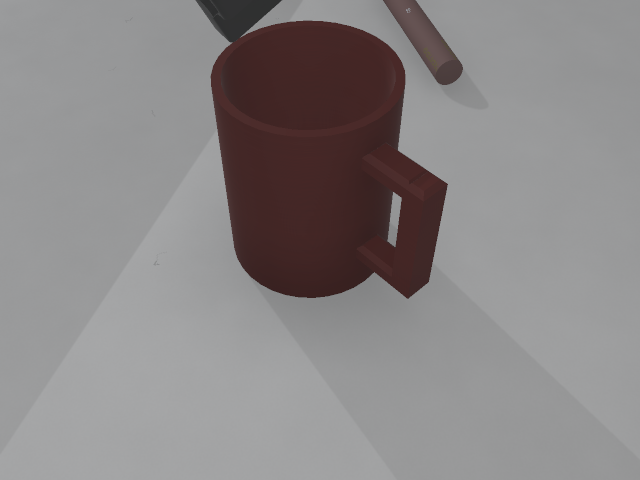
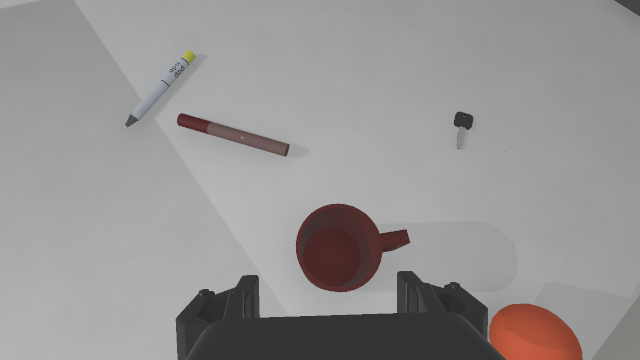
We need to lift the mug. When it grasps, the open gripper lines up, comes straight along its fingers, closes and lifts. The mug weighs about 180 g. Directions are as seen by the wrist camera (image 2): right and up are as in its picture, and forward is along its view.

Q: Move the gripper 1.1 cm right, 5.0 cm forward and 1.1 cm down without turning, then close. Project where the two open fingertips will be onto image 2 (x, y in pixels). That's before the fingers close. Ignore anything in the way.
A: (289, 283) and (393, 280)

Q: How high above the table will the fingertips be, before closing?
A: 9.0 cm

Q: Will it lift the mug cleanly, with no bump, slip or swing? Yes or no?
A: No
